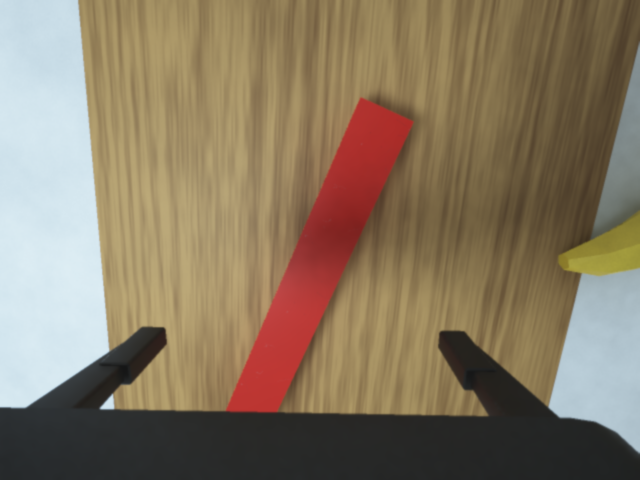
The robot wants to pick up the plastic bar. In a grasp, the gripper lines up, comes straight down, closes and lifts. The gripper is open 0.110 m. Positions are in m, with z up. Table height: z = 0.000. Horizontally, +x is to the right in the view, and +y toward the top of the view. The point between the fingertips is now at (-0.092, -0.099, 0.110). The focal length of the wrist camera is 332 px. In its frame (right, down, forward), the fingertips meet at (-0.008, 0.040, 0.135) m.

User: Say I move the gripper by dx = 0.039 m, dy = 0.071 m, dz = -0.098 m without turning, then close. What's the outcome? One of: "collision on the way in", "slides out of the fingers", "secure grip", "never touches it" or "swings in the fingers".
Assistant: swings in the fingers

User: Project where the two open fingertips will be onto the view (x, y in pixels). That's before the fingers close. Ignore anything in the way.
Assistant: (286, 160) and (457, 160)

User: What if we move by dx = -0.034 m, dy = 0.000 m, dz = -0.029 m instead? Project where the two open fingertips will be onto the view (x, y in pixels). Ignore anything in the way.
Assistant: (126, 305) and (348, 308)

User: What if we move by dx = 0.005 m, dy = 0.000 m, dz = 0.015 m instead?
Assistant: (162, 356) and (467, 361)
